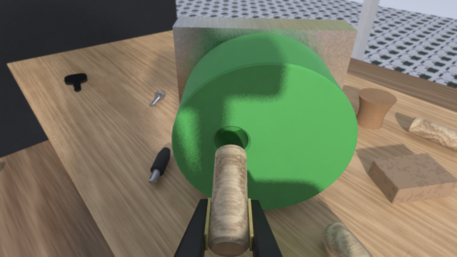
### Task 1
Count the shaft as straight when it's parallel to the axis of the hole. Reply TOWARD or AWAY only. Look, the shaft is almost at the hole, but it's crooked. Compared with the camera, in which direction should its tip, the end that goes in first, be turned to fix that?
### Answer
AWAY

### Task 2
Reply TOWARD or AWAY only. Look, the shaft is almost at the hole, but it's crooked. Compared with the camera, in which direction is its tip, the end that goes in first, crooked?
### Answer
TOWARD

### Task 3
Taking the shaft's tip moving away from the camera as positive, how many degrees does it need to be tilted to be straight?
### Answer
8.3°
